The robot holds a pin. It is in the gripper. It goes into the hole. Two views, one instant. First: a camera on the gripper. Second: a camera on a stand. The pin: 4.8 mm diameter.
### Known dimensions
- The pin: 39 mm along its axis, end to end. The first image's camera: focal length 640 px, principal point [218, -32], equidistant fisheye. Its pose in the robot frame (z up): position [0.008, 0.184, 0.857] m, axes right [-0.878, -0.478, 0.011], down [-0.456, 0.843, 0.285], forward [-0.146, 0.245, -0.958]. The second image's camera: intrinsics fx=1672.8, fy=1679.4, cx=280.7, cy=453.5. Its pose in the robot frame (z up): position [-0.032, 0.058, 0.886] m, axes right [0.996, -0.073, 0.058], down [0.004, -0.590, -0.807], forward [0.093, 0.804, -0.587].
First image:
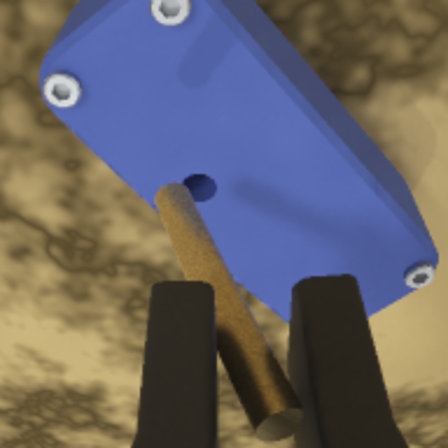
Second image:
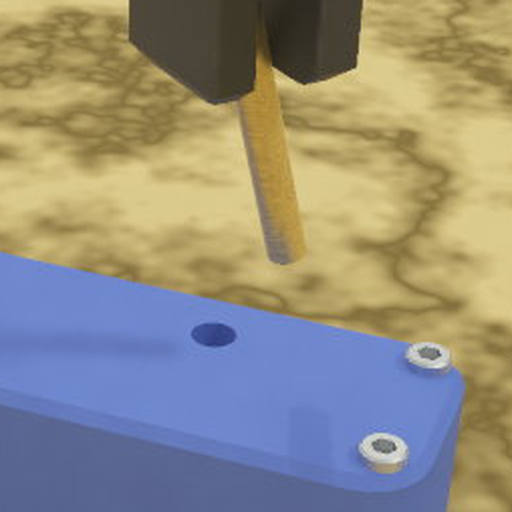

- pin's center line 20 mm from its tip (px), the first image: [216, 292]
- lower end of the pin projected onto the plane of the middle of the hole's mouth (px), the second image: [278, 369]
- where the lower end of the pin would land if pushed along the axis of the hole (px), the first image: [178, 133]
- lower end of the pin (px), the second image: [286, 251]
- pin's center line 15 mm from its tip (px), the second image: [266, 150]
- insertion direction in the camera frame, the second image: [-0.06, 0.81, 0.59]
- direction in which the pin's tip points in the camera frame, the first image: [-0.29, -0.22, 0.93]
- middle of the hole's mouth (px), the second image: [213, 334]
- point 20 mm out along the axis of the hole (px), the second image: [219, 194]
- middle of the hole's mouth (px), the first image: [198, 188]
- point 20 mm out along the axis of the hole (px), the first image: [196, 270]
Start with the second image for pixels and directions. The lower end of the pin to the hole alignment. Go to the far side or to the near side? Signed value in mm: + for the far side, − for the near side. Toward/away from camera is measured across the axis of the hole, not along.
7.2
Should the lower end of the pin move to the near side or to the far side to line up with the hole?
far side
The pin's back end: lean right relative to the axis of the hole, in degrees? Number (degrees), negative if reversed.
-12
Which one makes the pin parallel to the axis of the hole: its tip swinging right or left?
left
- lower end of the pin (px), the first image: [172, 197]
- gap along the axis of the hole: 16.8 mm
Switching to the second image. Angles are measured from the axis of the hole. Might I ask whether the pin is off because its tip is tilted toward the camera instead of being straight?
No
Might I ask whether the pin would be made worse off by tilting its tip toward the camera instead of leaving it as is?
No
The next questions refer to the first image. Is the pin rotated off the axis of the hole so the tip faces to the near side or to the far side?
far side
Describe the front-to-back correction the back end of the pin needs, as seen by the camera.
Leaning away from the camera
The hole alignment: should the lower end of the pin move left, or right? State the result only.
right
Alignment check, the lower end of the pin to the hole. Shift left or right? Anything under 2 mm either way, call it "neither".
right
